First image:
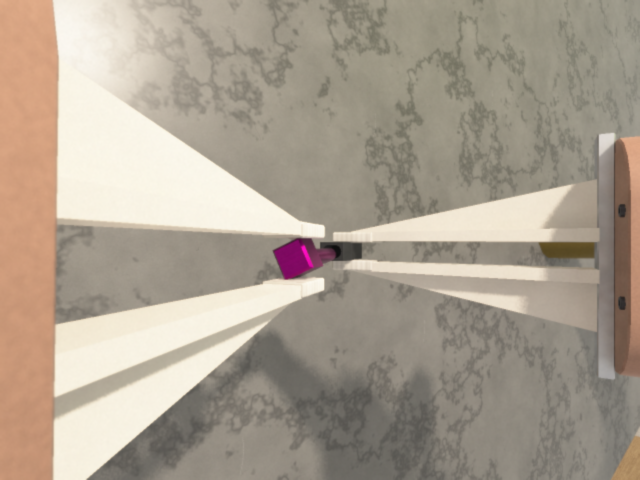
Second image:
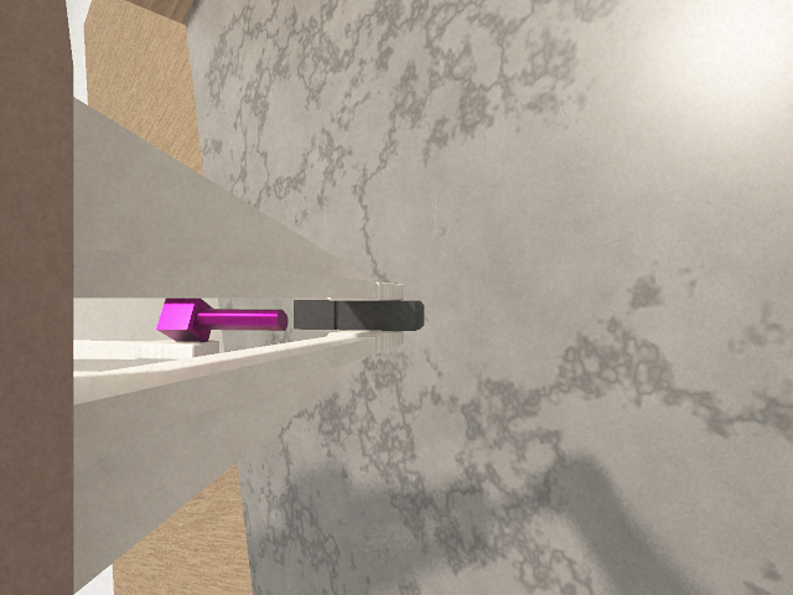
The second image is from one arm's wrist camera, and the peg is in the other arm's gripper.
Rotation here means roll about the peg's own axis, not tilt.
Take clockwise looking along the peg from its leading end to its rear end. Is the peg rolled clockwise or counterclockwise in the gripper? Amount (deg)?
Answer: 25.2° clockwise
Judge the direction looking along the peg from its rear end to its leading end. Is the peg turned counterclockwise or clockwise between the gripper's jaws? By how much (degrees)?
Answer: 25.2° counterclockwise
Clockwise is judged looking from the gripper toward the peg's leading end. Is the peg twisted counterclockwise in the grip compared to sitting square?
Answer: yes
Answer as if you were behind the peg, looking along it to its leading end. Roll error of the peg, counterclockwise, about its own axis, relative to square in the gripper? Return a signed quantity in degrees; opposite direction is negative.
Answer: 25.2
